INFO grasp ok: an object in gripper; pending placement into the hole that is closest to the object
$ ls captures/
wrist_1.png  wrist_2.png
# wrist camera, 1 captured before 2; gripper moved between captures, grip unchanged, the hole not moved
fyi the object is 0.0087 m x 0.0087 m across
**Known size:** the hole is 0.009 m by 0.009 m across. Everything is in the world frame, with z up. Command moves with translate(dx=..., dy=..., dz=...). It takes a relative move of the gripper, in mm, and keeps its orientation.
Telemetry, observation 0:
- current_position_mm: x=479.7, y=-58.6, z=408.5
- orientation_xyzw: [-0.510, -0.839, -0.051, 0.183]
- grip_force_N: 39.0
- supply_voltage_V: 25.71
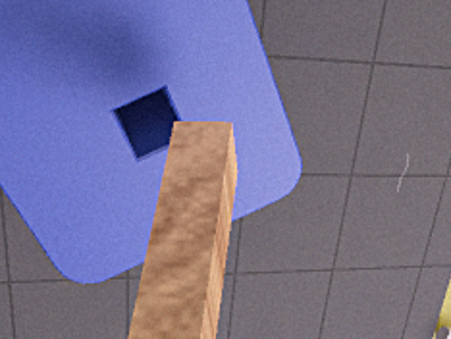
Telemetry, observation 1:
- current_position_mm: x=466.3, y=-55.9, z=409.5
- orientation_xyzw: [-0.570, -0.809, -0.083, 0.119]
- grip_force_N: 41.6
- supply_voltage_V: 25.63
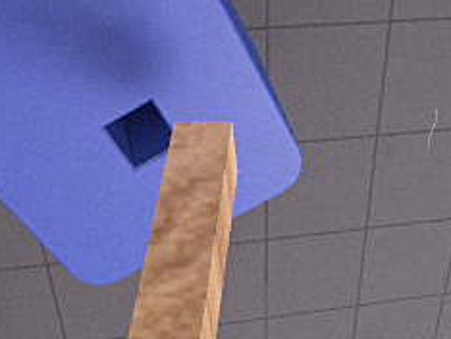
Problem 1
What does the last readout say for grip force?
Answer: 41.6 N
